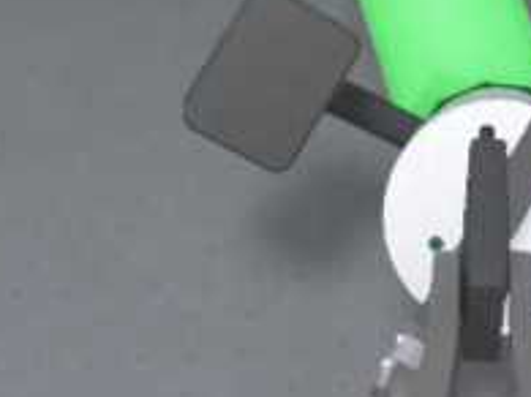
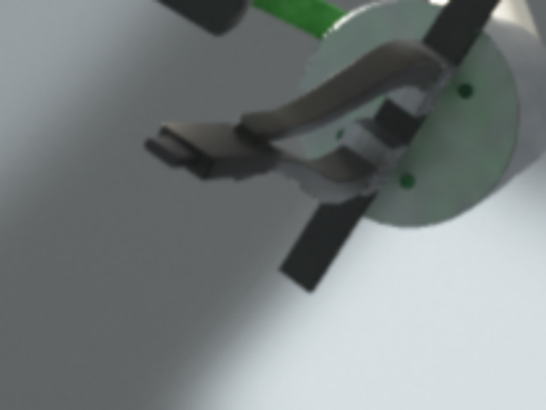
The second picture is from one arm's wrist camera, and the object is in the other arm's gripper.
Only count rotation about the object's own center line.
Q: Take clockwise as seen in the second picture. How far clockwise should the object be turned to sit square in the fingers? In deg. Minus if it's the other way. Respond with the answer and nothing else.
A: +4
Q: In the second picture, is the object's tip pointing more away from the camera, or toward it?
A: toward
